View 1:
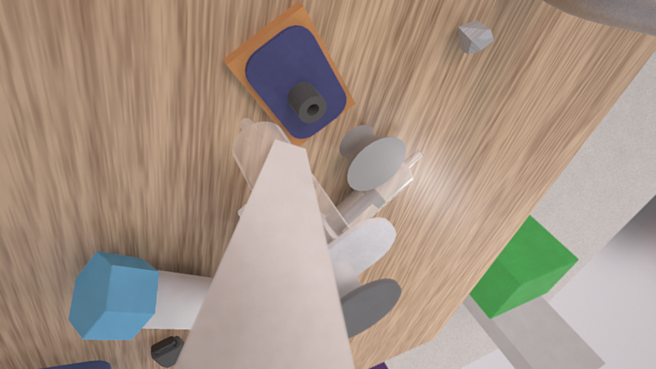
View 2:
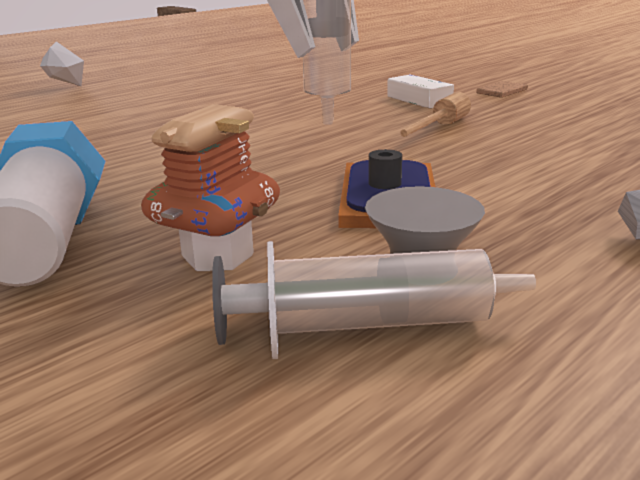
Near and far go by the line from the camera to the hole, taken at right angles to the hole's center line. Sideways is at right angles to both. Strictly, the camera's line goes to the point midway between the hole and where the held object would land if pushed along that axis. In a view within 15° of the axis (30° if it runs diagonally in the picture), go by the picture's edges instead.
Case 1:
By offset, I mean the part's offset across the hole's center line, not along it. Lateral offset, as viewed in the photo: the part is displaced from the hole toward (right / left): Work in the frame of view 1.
Left
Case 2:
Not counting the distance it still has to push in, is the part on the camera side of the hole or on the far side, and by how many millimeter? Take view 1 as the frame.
On the camera side, 22.1 mm.
